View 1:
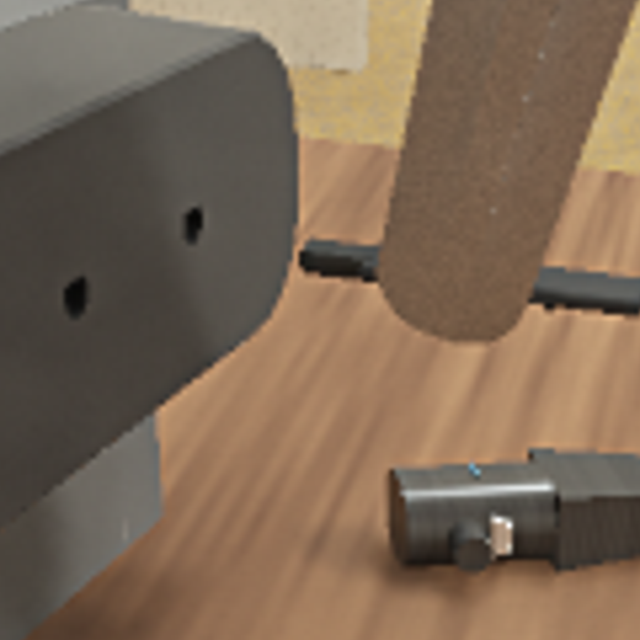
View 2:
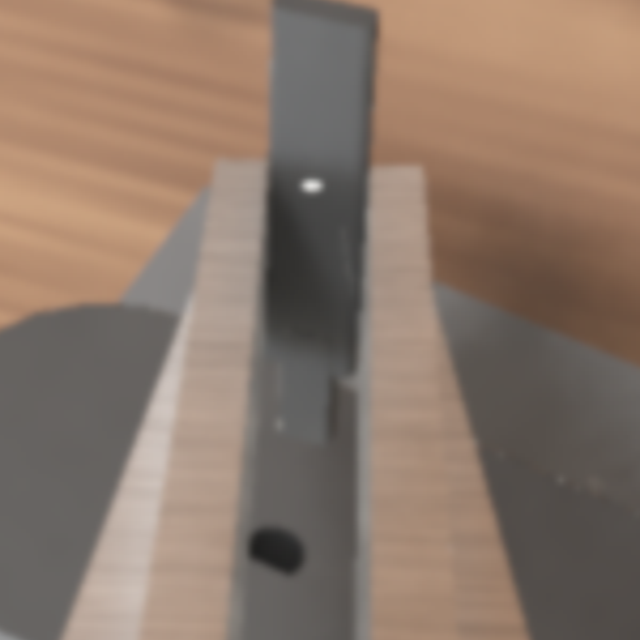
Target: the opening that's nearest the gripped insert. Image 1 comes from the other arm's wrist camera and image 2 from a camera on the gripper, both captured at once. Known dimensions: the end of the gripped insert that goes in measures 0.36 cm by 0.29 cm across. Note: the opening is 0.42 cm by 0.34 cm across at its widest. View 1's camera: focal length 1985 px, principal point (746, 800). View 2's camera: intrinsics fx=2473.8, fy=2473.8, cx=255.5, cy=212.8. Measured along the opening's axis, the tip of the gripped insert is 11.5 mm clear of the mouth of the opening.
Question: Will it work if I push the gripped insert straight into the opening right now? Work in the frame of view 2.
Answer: No. Tilt the gripped insert's tail end 6 deg to the right, pivoting on its leading end. Turn it 7 deg clockwise, as seen from its tail end. Move the gripped insert 1 mm to the left and 1 mm toward the viewer. Then push it straight in.
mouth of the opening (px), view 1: (192, 223)
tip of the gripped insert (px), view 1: (304, 254)
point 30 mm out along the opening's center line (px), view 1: (491, 274)
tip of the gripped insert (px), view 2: (307, 429)
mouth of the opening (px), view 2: (274, 552)
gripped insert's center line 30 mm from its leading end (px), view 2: (323, 50)
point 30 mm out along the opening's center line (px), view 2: (333, 227)
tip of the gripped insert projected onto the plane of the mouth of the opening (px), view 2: (286, 543)
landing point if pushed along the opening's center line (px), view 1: (191, 234)
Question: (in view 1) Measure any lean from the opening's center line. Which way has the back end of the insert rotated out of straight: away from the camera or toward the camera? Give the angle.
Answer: Away from the camera, 5°
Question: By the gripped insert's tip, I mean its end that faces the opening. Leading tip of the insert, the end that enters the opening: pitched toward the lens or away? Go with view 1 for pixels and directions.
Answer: Toward the lens
